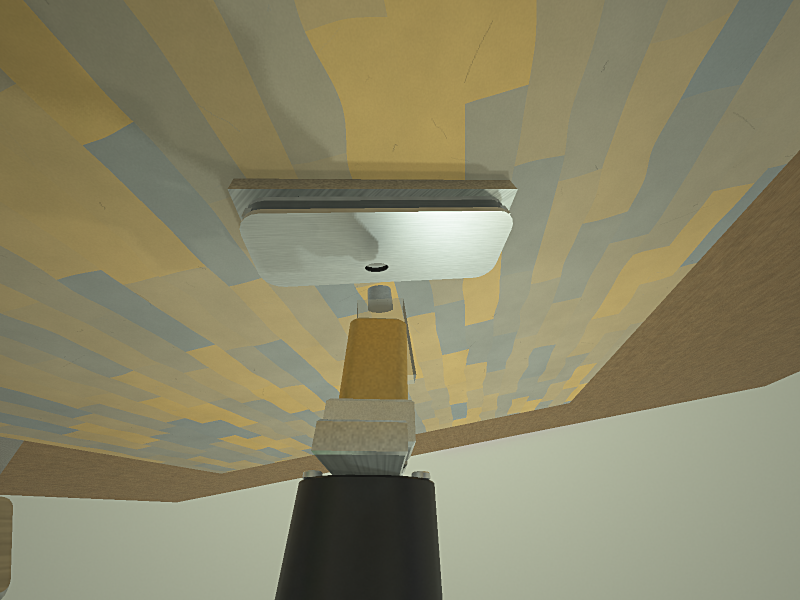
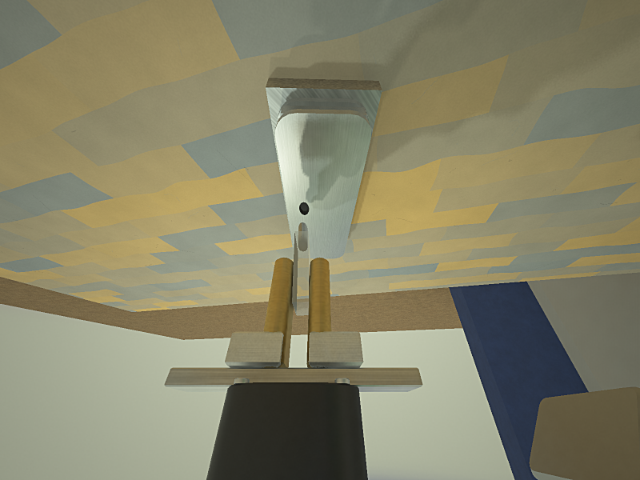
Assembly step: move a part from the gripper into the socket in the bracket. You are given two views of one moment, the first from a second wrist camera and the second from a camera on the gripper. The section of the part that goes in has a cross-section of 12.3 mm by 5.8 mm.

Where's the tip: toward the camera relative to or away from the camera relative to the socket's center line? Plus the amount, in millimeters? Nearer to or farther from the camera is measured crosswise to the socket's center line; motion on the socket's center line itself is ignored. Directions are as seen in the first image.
0.0 mm
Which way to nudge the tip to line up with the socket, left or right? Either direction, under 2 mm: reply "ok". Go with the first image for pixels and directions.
ok
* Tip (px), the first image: (379, 288)
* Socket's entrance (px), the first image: (376, 267)
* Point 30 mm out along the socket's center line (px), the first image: (381, 308)
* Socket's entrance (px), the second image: (304, 208)
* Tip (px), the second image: (302, 228)
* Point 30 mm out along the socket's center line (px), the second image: (302, 246)
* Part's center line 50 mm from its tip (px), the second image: (302, 305)
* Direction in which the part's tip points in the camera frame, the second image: [-0.04, -0.82, 0.57]
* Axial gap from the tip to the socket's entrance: 16.5 mm
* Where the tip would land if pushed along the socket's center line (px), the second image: (304, 208)
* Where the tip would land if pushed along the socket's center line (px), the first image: (376, 267)
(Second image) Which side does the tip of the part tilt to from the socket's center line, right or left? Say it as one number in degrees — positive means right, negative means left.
-2
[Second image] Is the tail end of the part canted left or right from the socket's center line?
Right
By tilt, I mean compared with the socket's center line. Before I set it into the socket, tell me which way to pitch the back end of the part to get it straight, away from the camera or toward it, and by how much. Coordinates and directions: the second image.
Away from the camera by 2°
